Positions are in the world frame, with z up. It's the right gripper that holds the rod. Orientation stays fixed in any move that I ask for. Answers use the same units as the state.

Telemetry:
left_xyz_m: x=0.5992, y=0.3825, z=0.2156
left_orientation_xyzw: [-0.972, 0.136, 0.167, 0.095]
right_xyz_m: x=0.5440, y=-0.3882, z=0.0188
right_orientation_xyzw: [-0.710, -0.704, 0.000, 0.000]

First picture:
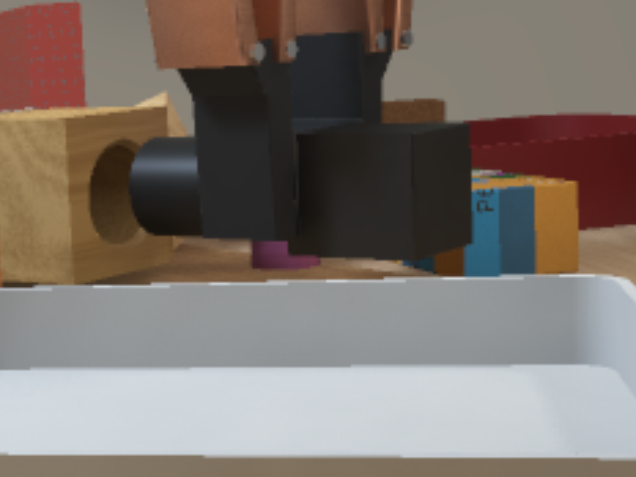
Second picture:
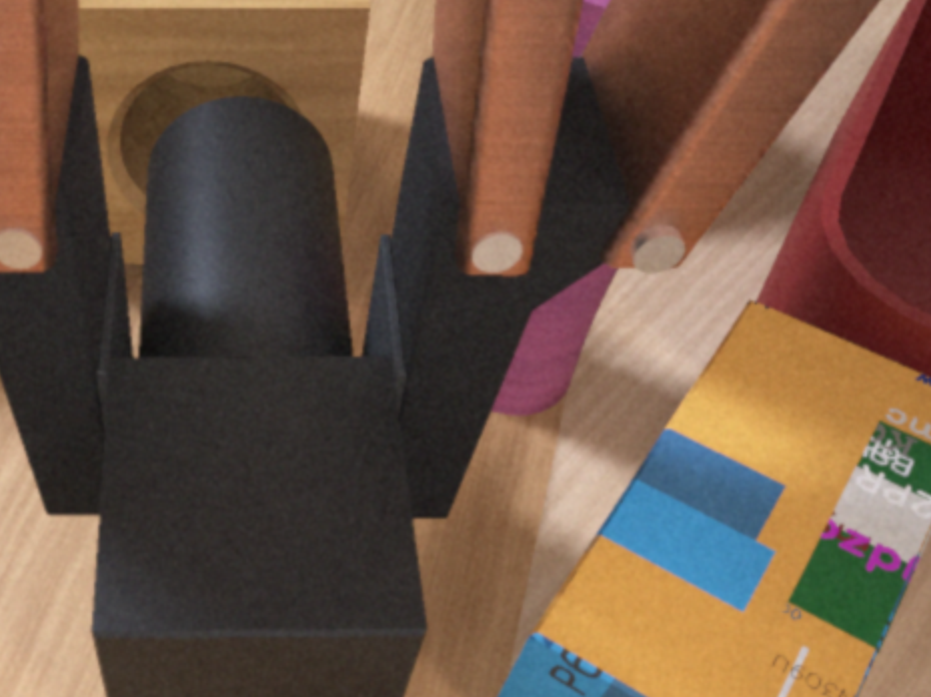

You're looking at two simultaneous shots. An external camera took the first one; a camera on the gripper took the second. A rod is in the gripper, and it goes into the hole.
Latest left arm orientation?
[-0.972, 0.136, 0.167, 0.095]
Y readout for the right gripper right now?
-0.3882 m
